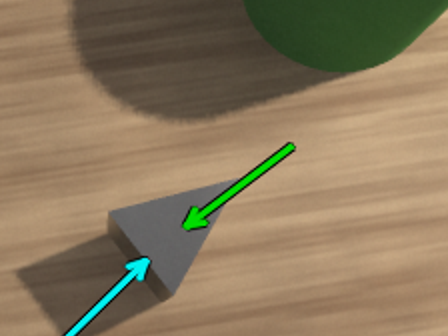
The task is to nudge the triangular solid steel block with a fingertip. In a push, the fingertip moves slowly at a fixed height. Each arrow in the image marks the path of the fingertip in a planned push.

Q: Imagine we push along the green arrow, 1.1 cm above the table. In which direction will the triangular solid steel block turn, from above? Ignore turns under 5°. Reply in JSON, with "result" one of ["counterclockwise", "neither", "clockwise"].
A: {"result": "neither"}
